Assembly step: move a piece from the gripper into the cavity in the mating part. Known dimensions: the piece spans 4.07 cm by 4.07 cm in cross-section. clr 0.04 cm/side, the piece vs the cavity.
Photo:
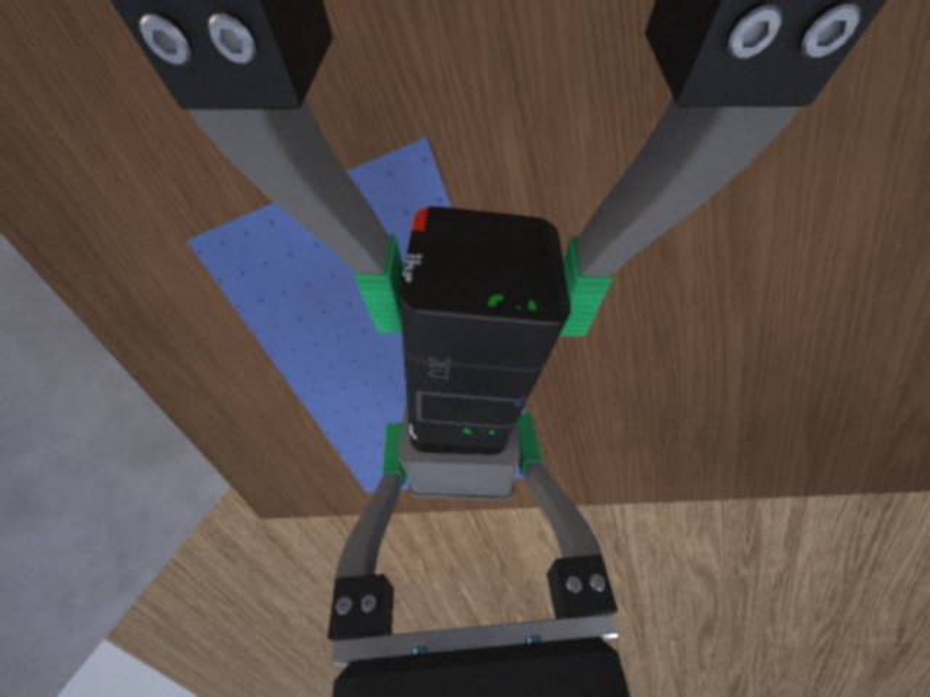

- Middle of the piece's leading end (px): (460, 399)
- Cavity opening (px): (460, 408)
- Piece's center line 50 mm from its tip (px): (474, 324)
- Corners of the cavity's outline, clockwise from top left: (419, 368), (506, 370), (509, 455), (407, 452)
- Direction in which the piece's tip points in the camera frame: [-0.09, 0.58, 0.81]
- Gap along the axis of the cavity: 8.0 mm
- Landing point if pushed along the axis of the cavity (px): (461, 408)
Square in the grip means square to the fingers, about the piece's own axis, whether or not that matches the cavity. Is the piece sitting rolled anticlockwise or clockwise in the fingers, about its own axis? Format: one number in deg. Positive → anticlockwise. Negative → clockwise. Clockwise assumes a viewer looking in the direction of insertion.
0
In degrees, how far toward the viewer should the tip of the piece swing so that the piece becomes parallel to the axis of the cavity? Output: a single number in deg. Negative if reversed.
2
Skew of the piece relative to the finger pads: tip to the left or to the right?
Left
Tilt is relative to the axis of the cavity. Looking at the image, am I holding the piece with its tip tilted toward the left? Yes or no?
Yes
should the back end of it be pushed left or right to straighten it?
left
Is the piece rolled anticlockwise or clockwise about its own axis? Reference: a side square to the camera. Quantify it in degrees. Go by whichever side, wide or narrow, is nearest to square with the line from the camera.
Anticlockwise, 7°
